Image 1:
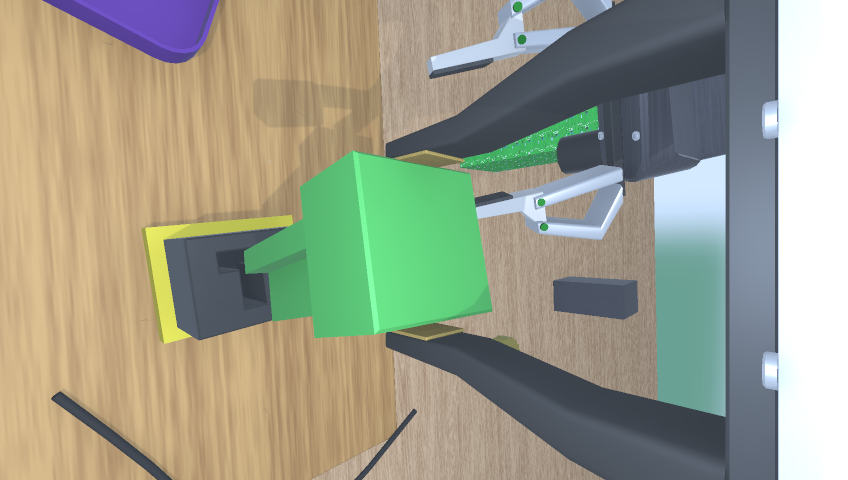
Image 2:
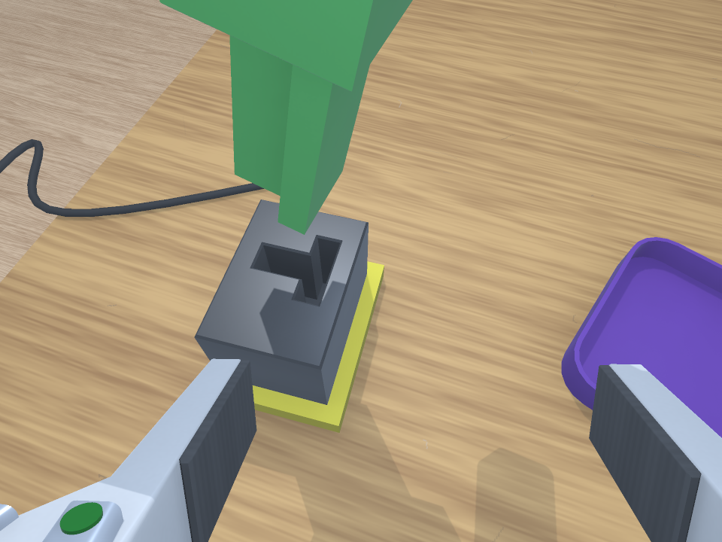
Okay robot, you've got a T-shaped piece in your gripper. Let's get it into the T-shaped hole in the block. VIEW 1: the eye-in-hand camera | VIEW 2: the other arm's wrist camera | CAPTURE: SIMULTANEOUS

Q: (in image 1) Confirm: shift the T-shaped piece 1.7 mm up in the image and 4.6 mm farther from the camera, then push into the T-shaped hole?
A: No. Tilt the T-shaped piece's tail end 11 degrees down in the image and 4 degrees farther from the camera, pivoting on its tip. Turn it 8 degrees counterclockwise, as seen from its tail end. Then make that move, and guide it straight in.

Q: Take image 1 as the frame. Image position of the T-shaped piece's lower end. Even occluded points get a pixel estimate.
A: (281,285)

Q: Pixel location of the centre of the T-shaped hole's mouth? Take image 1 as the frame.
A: (252,277)

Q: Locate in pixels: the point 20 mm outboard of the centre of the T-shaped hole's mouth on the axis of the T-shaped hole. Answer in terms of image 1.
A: (266,279)

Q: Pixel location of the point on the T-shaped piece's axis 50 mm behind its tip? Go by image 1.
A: (330,270)

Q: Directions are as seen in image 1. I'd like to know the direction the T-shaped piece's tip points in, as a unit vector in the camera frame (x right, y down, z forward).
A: [-0.67, 0.20, 0.72]

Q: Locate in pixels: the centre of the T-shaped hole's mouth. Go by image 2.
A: (293,263)

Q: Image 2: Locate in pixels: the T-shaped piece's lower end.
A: (283,184)

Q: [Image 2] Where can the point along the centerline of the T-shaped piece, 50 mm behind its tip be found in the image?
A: (293,82)

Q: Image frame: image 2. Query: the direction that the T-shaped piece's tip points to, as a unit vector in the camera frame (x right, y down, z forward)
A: [-0.20, 0.47, 0.86]

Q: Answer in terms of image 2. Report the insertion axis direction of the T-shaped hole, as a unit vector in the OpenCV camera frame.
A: [-0.01, 0.53, 0.85]

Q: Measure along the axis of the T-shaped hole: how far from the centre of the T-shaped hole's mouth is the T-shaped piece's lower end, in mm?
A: 49.8 mm

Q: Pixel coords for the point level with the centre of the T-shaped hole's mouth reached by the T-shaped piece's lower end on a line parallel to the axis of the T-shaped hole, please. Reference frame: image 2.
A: (296,255)

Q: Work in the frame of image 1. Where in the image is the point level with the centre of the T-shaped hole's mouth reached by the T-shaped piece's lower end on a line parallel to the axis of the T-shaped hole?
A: (244,279)

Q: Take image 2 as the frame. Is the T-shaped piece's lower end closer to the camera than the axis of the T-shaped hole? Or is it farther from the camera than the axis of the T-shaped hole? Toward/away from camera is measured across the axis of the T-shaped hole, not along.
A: Farther

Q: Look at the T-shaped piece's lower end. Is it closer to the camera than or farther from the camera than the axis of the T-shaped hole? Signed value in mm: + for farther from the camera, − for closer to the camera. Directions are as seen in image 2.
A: 4.3
